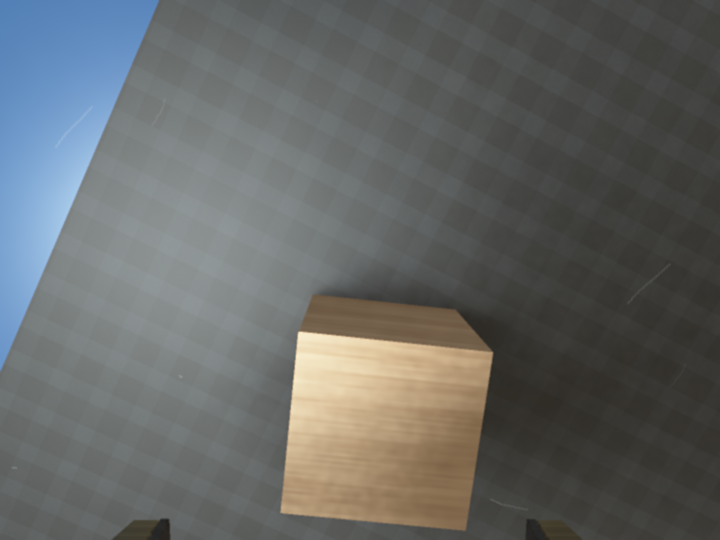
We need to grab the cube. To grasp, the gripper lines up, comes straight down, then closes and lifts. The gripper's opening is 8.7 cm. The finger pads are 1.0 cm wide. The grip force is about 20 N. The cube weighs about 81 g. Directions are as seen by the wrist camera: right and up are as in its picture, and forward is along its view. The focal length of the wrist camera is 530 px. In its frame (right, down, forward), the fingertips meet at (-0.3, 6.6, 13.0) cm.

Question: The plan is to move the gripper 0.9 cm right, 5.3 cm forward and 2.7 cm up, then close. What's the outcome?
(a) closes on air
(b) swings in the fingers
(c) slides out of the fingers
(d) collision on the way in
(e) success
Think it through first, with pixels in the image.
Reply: Open fingertips: (250, 381) and (502, 382)
Their height above the table: 1.0 cm
Way in: clear.
The fingers overlap it by 4.1 cm from their tips.
Width at the pads: 5.2 cm
Once gripped, the pads press on it about 5° from head-on.
Weight: about 81 g
Center of mass: (379, 397), 0.1 cm horizontally from the middle of where it's gripped
The pads can hold that.
Answer: e
